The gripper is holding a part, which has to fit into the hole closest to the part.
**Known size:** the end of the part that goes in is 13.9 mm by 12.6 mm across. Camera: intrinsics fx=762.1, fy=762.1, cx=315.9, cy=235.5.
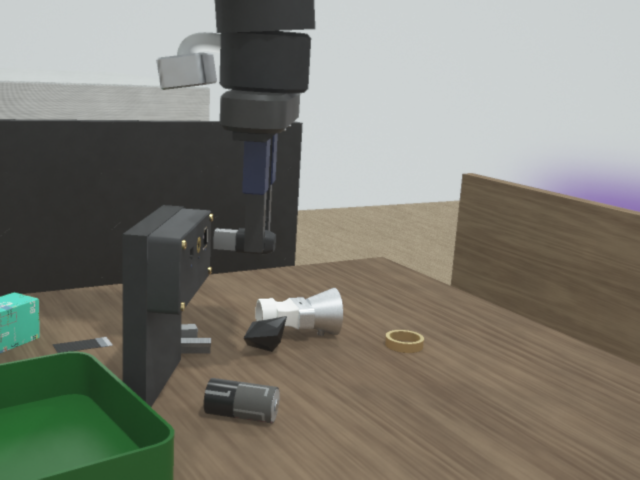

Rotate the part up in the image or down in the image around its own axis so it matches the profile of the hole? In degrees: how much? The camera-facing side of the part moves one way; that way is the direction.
0 deg
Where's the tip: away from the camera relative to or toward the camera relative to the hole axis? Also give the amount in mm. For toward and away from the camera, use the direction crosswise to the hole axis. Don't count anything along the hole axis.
Can't tell exactly from this view: probably between 13.0 mm toward and 4.0 mm away. I'd look again from closer, or from another side.
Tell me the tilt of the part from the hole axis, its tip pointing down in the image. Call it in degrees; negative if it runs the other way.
0
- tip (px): x=215, y=238
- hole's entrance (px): x=205, y=237
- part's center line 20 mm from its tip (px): x=240, y=240
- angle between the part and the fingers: 90 deg
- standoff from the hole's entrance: 7.7 mm
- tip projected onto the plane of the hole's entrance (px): x=205, y=237
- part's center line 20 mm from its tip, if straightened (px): x=240, y=240
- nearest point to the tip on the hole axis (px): x=215, y=238
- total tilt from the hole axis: 0 deg
